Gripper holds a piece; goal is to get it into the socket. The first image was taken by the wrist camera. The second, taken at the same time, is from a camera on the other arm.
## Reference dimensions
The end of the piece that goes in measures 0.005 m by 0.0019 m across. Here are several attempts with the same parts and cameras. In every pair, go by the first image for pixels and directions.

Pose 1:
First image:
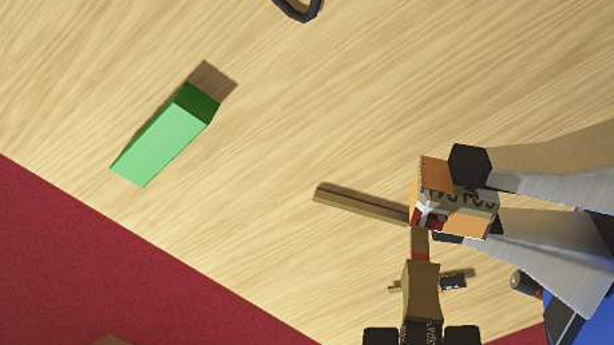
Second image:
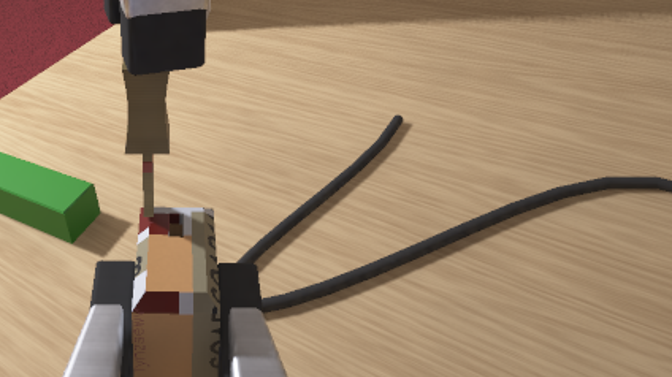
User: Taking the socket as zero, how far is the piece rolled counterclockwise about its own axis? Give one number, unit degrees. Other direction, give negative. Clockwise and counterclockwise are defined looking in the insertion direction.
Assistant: 2

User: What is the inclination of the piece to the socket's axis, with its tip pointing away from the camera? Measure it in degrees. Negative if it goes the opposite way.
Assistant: 0

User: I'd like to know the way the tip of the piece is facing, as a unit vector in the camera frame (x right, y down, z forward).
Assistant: [-0.01, -0.46, 0.89]

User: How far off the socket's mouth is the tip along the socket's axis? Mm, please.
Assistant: 0.2 mm

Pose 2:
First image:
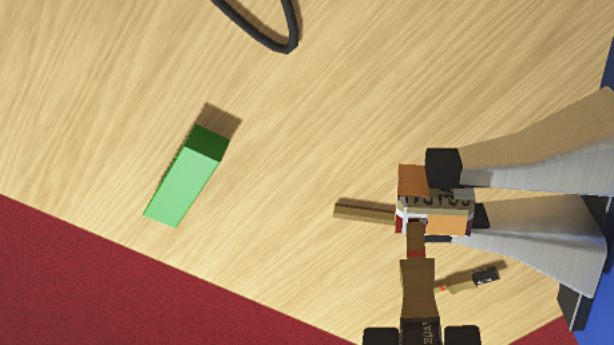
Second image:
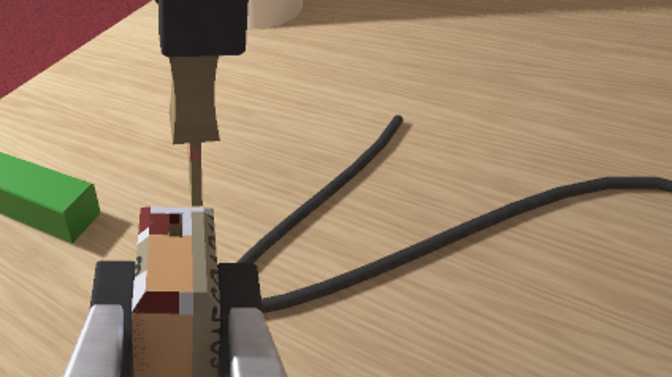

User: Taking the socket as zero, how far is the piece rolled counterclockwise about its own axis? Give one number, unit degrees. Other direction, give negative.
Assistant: 5

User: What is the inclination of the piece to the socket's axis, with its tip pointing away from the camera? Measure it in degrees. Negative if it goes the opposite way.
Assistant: -3

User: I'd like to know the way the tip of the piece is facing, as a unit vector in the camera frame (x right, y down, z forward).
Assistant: [-0.04, -0.50, 0.87]

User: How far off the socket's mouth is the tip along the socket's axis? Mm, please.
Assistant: 5.4 mm

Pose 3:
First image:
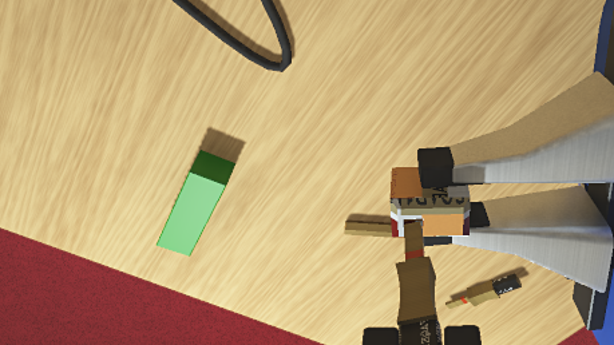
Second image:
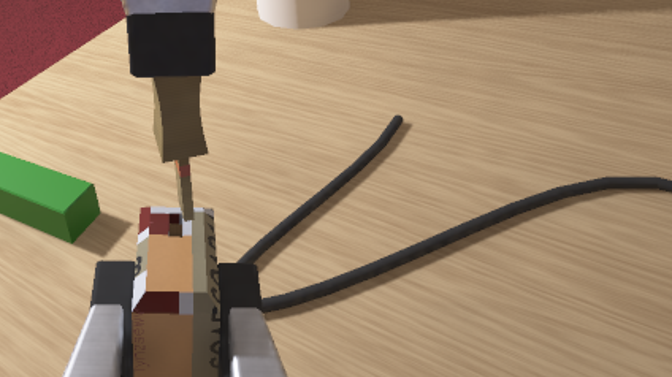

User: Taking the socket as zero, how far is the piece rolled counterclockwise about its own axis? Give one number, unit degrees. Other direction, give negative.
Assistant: 12

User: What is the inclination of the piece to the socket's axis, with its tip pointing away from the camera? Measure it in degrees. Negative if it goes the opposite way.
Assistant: -5

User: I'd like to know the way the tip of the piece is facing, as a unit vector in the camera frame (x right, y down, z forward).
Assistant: [-0.05, -0.49, 0.87]

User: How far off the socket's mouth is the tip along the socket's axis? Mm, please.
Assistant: 3.2 mm

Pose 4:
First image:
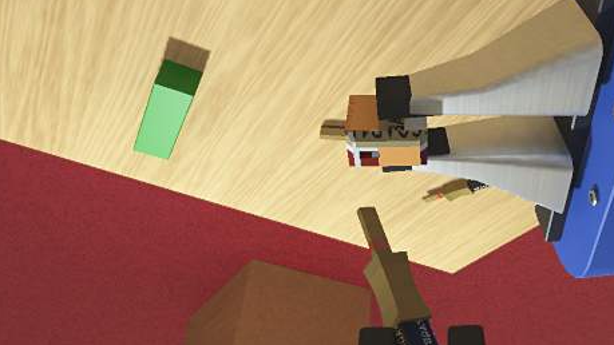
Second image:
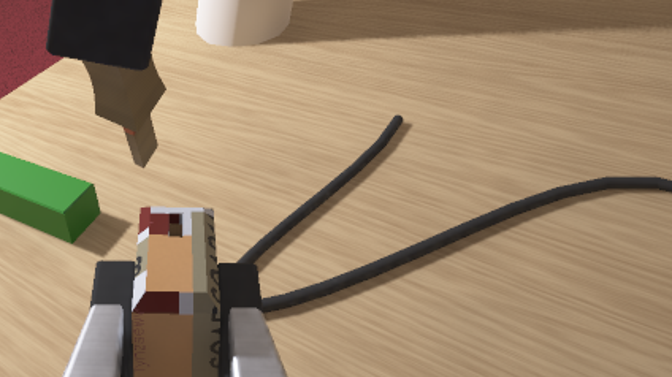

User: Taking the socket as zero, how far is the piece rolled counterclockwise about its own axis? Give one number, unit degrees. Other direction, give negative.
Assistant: -30

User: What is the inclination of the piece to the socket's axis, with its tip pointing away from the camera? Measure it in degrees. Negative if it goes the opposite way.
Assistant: -5

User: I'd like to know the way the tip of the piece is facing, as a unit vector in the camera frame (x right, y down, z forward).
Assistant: [-0.37, -0.66, 0.65]

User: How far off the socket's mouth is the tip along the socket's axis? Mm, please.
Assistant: 15.2 mm

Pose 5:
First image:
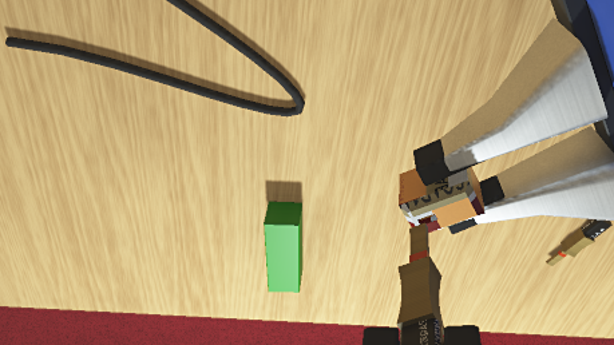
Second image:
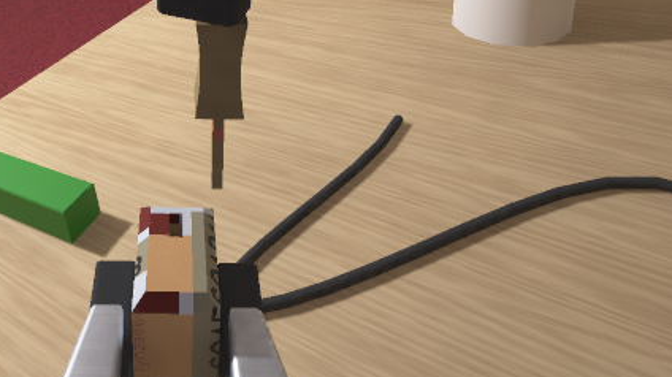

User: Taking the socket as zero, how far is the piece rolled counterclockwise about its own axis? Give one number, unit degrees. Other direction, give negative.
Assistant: 0

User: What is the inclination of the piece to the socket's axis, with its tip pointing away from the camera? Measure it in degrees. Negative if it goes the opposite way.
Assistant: -1

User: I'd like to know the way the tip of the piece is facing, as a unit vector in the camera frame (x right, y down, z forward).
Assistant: [-0.01, -0.47, 0.88]

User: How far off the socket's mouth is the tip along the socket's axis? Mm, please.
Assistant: 10.5 mm
